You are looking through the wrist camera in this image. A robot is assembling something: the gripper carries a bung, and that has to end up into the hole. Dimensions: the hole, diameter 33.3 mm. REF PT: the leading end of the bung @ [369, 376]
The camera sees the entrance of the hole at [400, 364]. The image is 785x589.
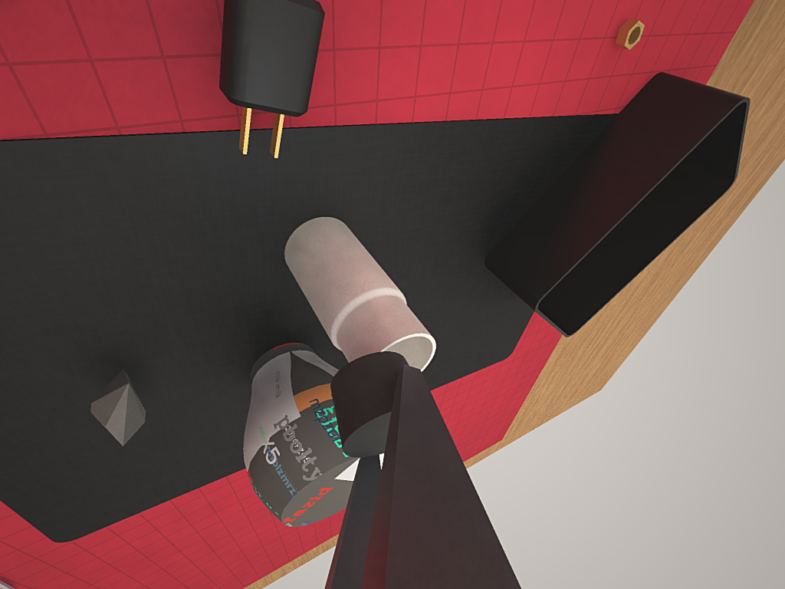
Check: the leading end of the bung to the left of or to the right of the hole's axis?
Left

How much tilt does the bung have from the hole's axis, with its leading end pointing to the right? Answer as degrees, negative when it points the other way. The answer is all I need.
10

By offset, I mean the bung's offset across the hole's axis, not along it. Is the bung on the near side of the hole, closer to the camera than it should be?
Yes

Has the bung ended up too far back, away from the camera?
No
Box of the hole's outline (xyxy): [365, 336, 432, 391]
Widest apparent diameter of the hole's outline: 78 px
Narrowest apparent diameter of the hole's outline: 38 px
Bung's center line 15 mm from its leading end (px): [382, 411]
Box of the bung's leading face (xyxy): [330, 351, 406, 398]
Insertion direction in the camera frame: [-0.49, -0.63, 0.61]
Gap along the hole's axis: 6 mm
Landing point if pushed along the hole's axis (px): [362, 365]
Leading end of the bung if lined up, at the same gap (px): [407, 374]
